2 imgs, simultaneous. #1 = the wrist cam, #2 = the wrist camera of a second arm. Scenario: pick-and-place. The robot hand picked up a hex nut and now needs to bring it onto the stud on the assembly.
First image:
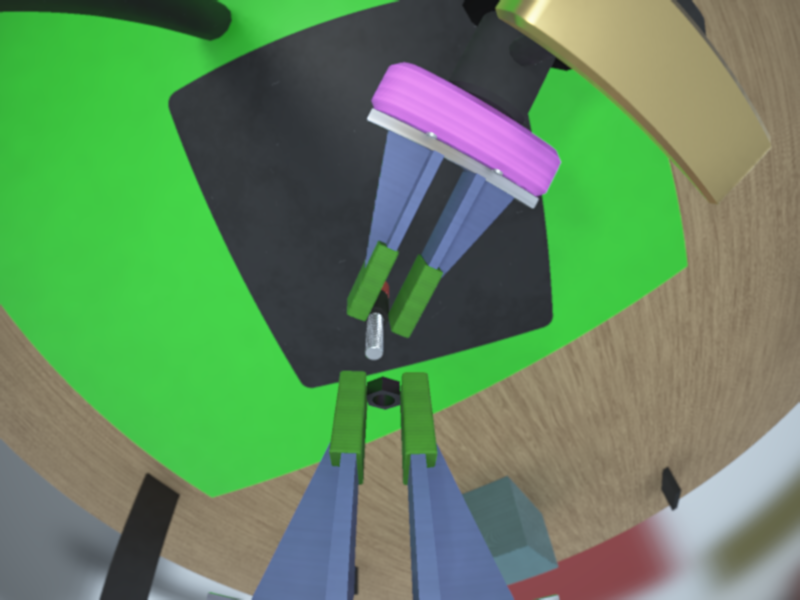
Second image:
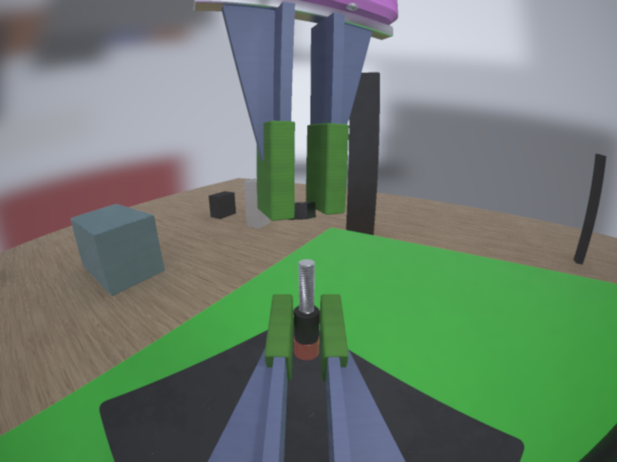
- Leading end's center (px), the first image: [384, 386]
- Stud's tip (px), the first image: [373, 353]
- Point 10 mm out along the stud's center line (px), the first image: [373, 369]
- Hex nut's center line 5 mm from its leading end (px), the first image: [383, 396]
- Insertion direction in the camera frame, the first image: [-0.02, -0.54, 0.84]
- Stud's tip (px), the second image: [306, 262]
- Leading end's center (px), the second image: [299, 218]
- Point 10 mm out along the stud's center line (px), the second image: [306, 242]
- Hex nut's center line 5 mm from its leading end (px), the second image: [298, 206]
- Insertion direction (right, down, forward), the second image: [0.00, 0.96, 0.28]
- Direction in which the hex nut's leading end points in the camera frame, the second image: [0.04, 0.99, 0.14]
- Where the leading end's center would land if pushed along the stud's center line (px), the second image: [299, 266]
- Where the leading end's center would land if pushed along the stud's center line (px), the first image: [384, 349]
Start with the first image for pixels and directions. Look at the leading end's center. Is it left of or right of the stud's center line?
Right
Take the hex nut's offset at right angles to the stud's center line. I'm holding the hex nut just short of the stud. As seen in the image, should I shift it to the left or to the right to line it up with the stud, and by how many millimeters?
To the left, 4.8 mm
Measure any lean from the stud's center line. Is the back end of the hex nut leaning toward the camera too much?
No
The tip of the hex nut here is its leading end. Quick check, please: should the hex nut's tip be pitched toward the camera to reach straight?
No
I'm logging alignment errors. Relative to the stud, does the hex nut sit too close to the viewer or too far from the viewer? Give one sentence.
It sits too close to the viewer.
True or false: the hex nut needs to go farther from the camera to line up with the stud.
True
